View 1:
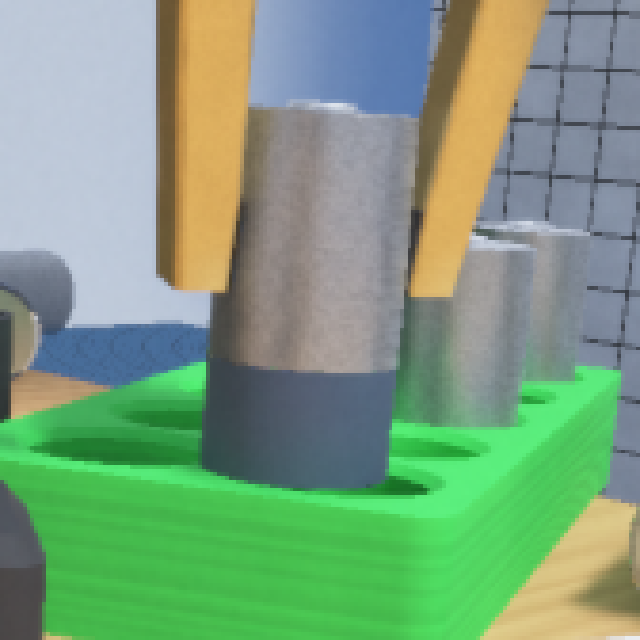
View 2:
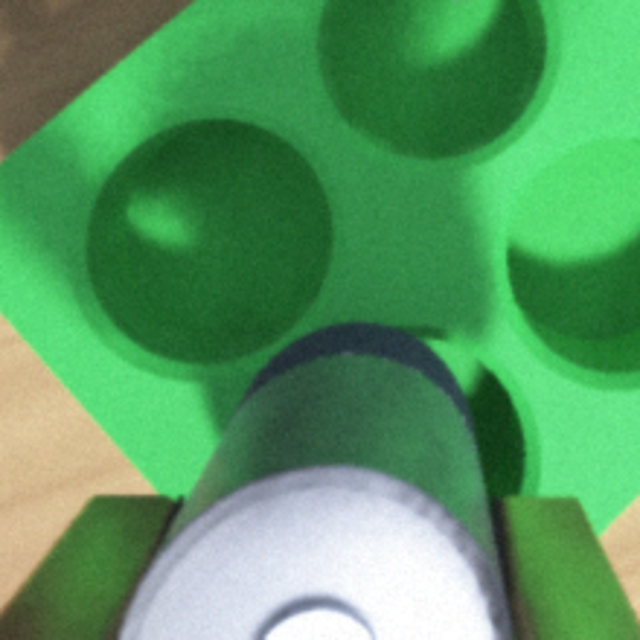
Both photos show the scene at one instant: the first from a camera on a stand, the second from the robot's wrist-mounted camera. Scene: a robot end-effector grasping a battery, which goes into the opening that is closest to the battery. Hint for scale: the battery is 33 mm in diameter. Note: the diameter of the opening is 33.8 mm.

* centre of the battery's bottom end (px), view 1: (293, 471)
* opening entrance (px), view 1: (337, 474)
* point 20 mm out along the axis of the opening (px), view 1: (347, 360)
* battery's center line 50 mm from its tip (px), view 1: (316, 178)
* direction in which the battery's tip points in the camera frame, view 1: [-0.07, 0.96, 0.28]
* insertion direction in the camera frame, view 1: [-0.07, 0.96, 0.28]
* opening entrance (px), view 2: (406, 466)
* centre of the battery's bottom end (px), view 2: (353, 444)
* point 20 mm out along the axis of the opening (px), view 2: (405, 522)
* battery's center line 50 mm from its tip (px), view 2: (326, 614)
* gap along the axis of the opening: 0.2 mm
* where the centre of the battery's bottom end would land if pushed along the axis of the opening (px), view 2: (353, 444)
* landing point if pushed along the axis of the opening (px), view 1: (293, 472)
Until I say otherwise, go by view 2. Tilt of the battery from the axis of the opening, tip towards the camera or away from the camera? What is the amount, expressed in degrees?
0°
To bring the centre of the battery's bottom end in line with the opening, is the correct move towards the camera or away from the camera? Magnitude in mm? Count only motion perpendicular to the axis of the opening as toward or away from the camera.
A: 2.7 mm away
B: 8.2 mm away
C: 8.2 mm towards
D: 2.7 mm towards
A
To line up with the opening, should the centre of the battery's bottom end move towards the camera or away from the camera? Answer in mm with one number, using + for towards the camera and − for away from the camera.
-2.7
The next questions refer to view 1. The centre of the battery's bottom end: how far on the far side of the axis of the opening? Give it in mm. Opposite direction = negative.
-1.2
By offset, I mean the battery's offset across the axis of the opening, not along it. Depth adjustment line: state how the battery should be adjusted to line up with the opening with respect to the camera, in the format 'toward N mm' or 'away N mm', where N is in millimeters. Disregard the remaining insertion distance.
away 1.2 mm
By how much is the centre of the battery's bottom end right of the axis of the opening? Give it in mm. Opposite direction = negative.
-7.9
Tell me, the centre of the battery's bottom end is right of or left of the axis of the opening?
left
